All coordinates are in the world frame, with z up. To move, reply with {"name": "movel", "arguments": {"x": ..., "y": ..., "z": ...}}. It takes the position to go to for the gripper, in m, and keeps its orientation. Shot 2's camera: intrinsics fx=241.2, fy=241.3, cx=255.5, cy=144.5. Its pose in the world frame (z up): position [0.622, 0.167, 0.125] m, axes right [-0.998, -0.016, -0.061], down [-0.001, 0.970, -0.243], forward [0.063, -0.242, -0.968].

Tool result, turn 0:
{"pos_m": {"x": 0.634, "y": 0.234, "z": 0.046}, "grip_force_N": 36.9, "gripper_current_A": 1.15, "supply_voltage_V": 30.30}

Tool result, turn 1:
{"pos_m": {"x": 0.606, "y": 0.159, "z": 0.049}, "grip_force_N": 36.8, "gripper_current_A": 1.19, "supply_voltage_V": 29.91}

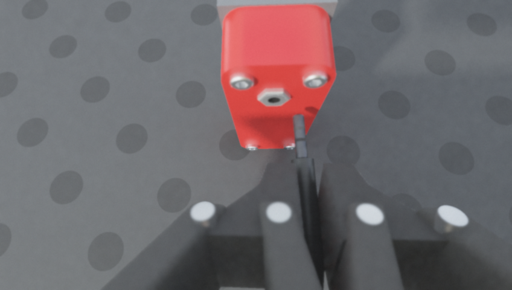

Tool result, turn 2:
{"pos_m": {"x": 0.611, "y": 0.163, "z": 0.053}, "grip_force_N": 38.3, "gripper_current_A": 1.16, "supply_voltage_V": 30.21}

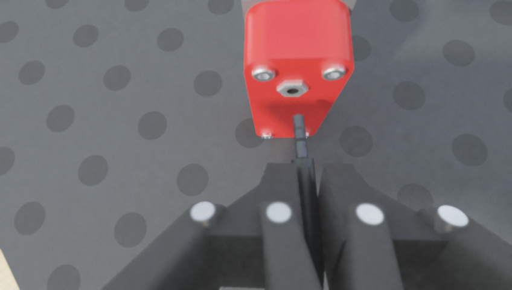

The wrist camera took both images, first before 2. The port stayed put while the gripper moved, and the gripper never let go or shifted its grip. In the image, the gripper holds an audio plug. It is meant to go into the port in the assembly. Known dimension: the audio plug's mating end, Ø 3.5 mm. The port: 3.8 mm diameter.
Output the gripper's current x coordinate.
0.611

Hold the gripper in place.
{"name": "movel", "arguments": {"x": 0.611, "y": 0.163, "z": 0.053}}

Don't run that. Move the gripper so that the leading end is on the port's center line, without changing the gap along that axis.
{"name": "movel", "arguments": {"x": 0.613, "y": 0.163, "z": 0.055}}
